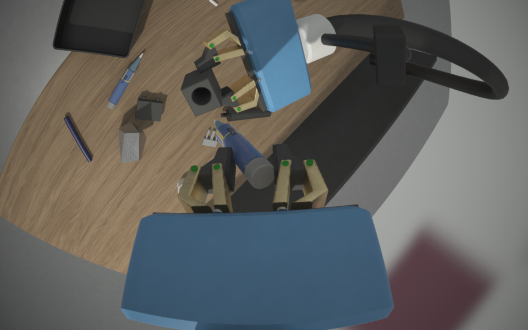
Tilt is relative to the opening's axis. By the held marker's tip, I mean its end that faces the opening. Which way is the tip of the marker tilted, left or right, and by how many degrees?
Left, 14.7 degrees
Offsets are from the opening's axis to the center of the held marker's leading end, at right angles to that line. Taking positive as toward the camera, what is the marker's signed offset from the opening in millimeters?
-24.8 mm
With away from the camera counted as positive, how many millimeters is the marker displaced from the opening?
24.8 mm
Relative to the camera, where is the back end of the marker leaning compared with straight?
Toward the camera
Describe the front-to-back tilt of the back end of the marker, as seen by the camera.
Leaning toward the camera
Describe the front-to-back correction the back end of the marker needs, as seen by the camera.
Leaning away from the camera
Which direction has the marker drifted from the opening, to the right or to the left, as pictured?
It has drifted to the right.
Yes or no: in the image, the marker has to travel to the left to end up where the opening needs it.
Yes
